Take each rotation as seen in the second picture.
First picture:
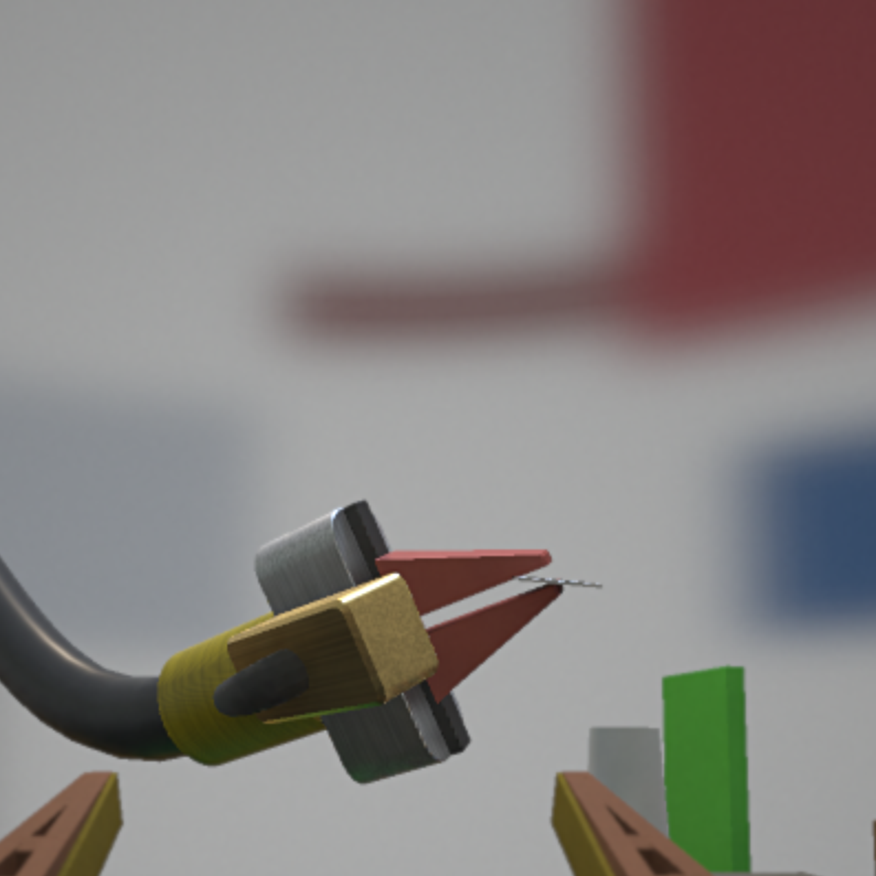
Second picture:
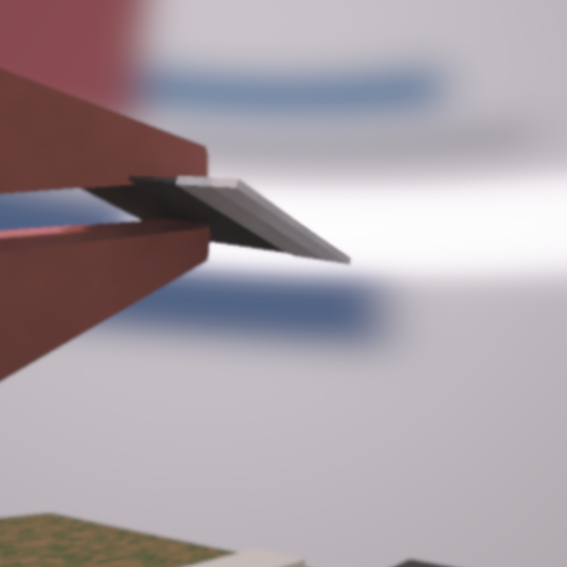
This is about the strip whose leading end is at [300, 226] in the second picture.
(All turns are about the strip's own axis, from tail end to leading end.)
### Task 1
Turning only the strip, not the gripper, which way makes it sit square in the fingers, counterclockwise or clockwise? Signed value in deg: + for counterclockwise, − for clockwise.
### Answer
29
